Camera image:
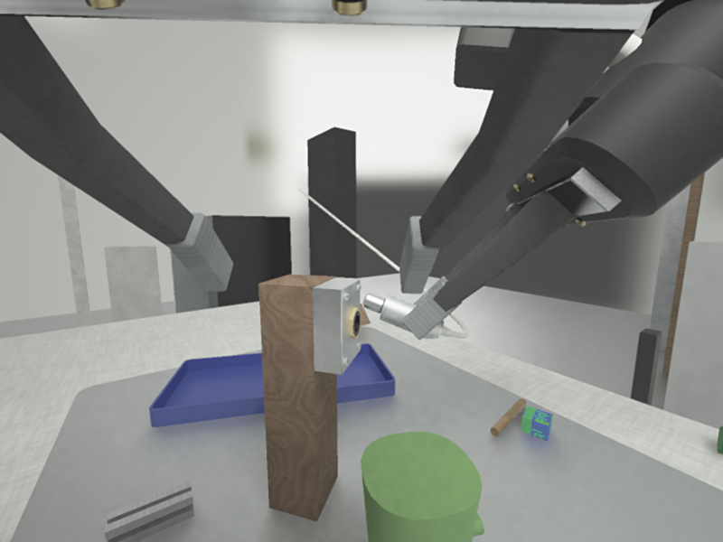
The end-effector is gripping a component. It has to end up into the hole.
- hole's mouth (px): (357, 323)
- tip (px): (365, 299)
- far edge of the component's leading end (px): (365, 299)
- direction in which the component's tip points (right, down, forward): [-0.91, -0.35, 0.21]
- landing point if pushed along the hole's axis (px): (360, 298)
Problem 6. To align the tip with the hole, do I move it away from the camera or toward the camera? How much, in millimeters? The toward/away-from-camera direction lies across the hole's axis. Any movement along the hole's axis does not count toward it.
Unclear from this view: probably between 5.0 mm toward and 5.0 mm away. A closer look or another angle would help.
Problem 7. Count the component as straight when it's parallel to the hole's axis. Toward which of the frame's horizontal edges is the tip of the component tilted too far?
Toward the top edge
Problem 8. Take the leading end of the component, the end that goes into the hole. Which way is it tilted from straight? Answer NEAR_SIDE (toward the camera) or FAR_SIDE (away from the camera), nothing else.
NEAR_SIDE
